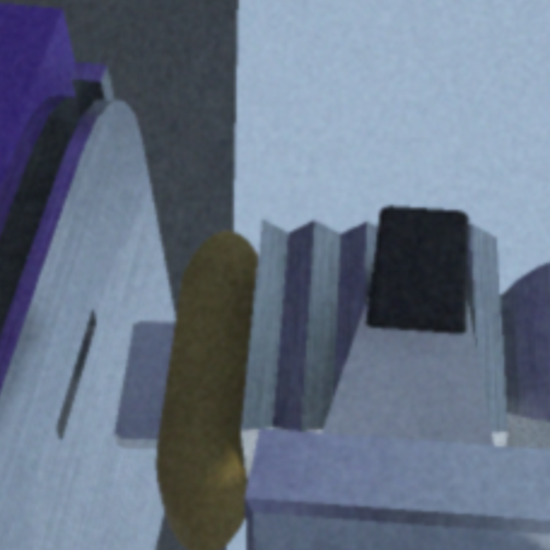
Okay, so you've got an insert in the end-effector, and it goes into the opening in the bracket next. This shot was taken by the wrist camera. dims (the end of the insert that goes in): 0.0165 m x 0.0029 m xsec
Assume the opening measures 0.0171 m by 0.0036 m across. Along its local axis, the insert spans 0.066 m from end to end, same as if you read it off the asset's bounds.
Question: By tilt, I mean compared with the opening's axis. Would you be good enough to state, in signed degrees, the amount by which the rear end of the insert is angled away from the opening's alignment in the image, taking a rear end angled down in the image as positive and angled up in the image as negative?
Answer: -5°
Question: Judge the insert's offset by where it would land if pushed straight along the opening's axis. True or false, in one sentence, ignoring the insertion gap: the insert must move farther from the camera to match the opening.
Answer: True, it must move farther from the camera.
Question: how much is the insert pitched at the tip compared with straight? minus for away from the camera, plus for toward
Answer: +3°
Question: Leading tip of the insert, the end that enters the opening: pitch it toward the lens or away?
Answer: Away
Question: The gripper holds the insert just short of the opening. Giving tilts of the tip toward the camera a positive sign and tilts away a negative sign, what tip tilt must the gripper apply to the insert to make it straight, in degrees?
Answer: -3°
